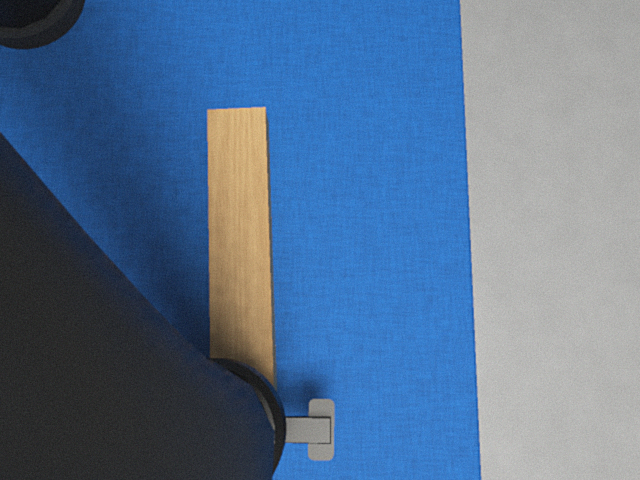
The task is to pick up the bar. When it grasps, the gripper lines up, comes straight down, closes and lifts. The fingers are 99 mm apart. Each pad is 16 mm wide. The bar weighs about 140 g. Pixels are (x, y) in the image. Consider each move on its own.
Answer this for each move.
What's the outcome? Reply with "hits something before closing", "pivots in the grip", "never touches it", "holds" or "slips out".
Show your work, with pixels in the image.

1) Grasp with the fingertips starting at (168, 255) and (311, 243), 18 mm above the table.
Way in: clear.
The fingers overlap it by 12 mm from their tips.
Width at the pads: 40 mm
Once gripped, the pads press on it head-on.
Weight: about 140 g
Center of mass: (242, 252), 2 mm horizontally from the middle of where it's gripped
The pads can hold that.
Answer: holds

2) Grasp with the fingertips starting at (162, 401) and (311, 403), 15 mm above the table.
Way in: clear.
The fingers overlap it by 14 mm from their tips.
Width at the pads: 39 mm
Once gripped, the pads press on it head-on.
Weight: about 140 g
Center of mass: (242, 252), 98 mm horizontally from the middle of where it's gripped
The pads can hold that.
Answer: holds

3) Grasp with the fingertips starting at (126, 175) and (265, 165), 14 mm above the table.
Way in: a finger hits the bar at (264, 167).
Answer: hits something before closing

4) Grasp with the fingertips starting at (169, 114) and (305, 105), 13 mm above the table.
Way in: clear.
The fingers overlap it by 17 mm from their tips.
Width at the pads: 39 mm
Once gripped, the pads press on it head-on.
Weight: about 140 g
Center of mass: (242, 252), 99 mm horizontally from the middle of where it's gripped
The pads can hold that.
Answer: holds

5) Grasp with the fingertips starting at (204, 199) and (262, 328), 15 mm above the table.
Way in: a finger hits the bar at (209, 190).
Answer: hits something before closing

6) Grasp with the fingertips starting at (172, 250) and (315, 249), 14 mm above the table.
Way in: clear.
The fingers overlap it by 15 mm from their tips.
Width at the pads: 40 mm
Once gripped, the pads press on it head-on.
Weight: about 140 g
Center of mass: (242, 252), 2 mm horizontally from the middle of where it's gripped
The pads can hold that.
Answer: holds

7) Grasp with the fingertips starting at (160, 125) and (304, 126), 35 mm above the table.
Way in: clear.
Between the pads: nothing. They close 6 mm short of it.
Answer: never touches it

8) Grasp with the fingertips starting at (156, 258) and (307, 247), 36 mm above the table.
Way in: clear.
Between the pads: nothing. They close 7 mm short of it.
Answer: never touches it
